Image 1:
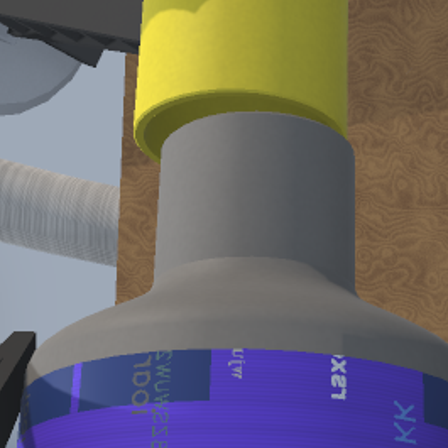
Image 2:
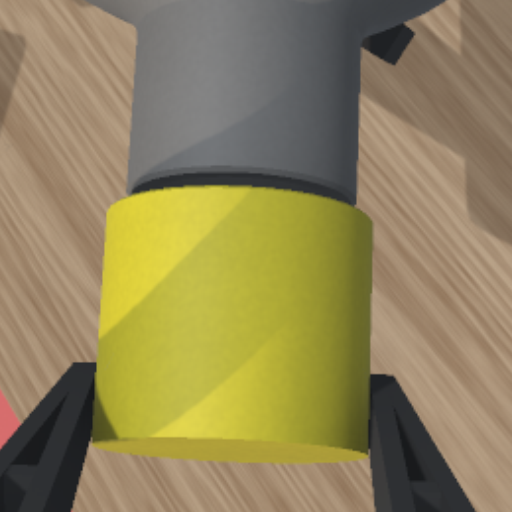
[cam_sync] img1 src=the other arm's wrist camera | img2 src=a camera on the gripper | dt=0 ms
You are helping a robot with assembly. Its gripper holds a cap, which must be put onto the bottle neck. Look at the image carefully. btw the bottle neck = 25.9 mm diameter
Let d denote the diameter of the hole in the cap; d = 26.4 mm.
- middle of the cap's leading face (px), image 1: (240, 141)
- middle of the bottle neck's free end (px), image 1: (258, 153)
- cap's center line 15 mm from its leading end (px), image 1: (244, 45)
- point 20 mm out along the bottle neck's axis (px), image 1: (261, 24)
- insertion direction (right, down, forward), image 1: [-0.02, 0.92, -0.38]
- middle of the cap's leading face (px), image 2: (240, 219)
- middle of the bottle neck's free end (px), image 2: (241, 202)
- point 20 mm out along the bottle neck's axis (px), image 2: (232, 379)
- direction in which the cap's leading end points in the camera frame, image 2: [0.04, -0.97, 0.24]
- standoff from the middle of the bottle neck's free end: 2.8 mm
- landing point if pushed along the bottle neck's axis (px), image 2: (241, 194)
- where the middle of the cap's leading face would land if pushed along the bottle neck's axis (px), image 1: (239, 159)

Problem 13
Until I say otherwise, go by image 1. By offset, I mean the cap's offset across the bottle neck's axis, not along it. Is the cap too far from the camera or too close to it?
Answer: Too far from the camera, by 2.2 mm.

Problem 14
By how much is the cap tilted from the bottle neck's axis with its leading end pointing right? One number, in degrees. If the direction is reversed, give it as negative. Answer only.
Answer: 0

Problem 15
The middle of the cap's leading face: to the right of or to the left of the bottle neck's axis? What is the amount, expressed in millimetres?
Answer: left, 2.5 mm

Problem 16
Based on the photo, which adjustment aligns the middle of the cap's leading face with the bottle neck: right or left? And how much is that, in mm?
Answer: right, 2.5 mm
